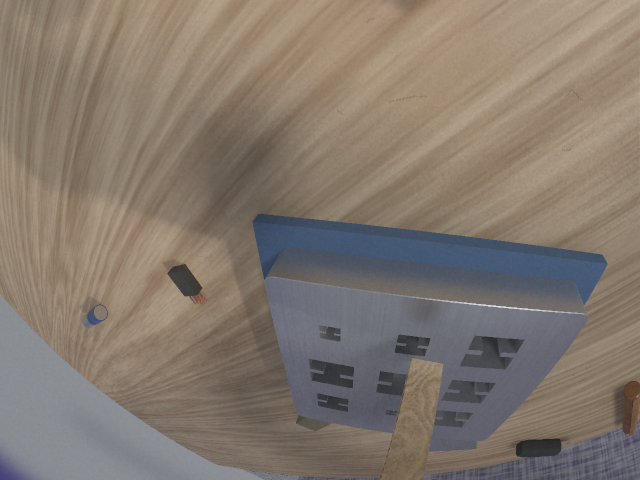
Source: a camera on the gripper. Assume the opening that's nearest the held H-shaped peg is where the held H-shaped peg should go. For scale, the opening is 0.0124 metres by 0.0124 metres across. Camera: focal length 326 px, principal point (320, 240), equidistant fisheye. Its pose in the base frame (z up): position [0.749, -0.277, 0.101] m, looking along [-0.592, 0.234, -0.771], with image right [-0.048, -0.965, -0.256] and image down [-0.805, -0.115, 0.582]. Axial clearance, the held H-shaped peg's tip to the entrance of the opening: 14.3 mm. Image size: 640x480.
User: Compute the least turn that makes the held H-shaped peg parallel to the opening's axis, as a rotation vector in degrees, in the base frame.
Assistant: [5, 0, 0]
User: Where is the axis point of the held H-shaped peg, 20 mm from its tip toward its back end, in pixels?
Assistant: (414, 420)
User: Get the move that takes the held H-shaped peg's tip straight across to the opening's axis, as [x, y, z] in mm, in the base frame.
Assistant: [-6.5, 4.5, 0.0]
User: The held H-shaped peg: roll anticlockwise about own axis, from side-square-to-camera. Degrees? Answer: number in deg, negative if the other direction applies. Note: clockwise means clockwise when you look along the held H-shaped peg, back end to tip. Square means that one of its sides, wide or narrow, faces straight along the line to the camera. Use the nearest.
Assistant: -6
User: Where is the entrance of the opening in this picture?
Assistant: (412, 345)
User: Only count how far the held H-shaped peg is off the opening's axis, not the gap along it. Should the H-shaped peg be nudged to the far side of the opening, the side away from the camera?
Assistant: Yes
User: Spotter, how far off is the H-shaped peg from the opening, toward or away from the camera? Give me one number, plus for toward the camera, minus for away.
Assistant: +6 mm
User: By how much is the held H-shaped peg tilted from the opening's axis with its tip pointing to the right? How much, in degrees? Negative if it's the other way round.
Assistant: 5
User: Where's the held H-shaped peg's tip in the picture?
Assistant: (424, 369)
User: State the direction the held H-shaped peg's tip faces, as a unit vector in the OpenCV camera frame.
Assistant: [0.34, -0.57, 0.75]
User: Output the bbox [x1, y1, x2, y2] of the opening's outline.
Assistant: [394, 334, 430, 356]
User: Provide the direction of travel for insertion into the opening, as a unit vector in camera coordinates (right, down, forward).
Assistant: [0.26, -0.58, 0.77]
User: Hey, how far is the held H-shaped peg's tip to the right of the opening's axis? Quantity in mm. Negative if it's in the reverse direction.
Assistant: 5
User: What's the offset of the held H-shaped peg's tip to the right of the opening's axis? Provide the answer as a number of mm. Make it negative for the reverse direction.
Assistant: 5
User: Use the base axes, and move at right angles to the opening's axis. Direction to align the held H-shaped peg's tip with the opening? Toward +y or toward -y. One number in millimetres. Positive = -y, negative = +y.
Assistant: -5
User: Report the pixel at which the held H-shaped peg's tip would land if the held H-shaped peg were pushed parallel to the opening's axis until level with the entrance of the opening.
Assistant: (426, 337)
